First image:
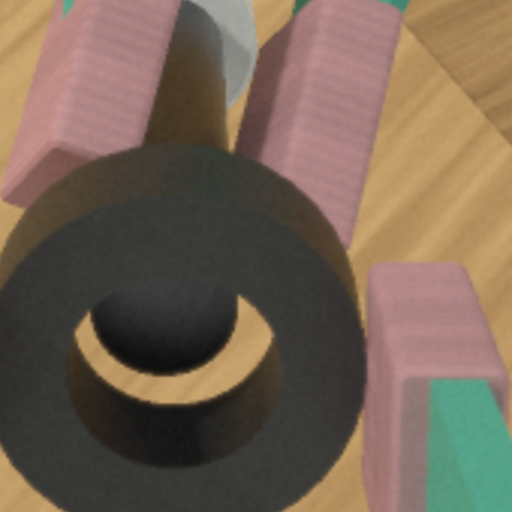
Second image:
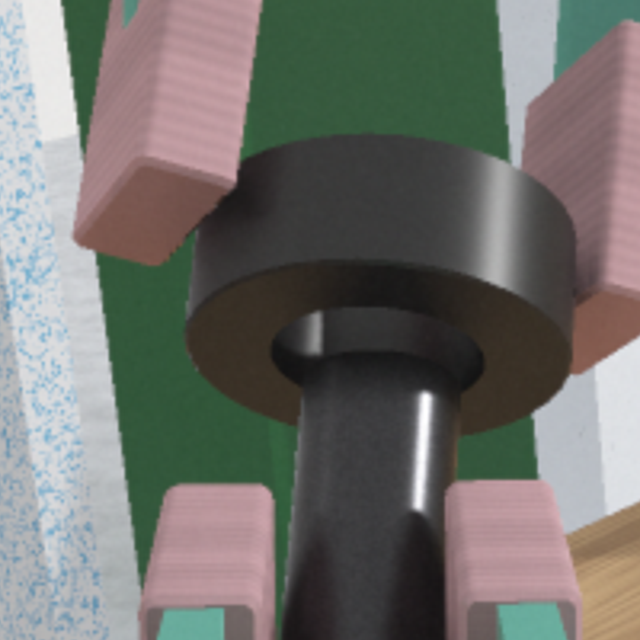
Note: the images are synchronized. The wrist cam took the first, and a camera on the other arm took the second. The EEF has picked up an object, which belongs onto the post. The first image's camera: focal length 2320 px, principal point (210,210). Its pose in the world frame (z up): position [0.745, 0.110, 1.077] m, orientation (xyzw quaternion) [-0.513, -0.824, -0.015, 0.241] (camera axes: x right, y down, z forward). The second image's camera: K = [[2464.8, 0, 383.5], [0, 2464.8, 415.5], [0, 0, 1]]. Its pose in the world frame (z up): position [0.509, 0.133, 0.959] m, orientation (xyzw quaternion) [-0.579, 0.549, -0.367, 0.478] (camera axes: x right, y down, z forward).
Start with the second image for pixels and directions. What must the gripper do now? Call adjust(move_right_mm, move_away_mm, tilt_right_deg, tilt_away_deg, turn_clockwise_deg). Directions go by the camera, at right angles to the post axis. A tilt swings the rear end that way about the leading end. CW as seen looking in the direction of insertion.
adjust(0.5, 0.9, 0, 0, 0)
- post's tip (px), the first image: (164,310)
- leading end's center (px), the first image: (174,313)
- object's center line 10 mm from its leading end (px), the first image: (173,371)
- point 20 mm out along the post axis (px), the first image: (162,431)
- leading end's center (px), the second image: (377,358)
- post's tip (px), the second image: (382,386)
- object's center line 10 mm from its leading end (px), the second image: (386,241)
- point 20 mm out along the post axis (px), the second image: (399,156)
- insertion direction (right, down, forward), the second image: [-0.07, 0.90, -0.44]
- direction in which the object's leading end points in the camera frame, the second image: [-0.07, 0.90, -0.44]
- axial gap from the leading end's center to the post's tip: 1.8 mm
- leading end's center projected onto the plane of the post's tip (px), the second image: (375,380)
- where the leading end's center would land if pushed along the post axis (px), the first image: (174,303)
